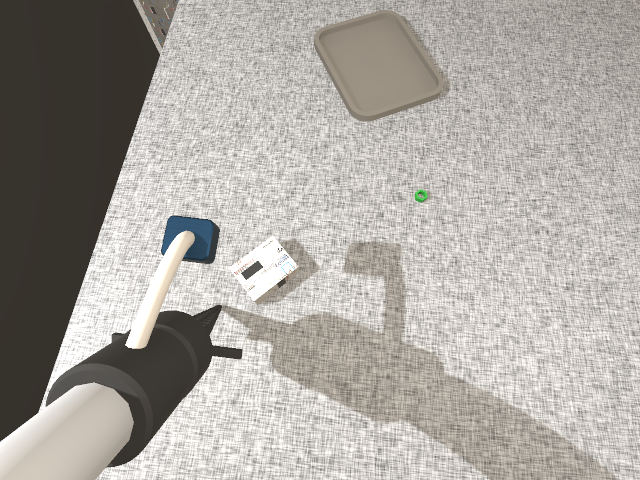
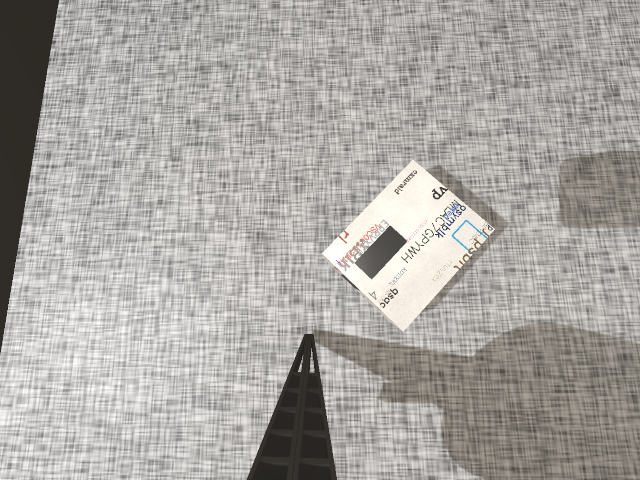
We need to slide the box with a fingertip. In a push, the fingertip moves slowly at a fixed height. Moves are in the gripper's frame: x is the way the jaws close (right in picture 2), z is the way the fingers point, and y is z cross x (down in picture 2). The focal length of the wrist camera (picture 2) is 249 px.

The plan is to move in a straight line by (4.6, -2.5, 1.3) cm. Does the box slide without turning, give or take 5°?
No.

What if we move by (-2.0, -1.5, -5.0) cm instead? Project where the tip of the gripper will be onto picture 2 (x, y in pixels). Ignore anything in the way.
(246, 396)

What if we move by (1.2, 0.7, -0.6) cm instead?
(328, 355)

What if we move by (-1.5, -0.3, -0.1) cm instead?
(282, 334)
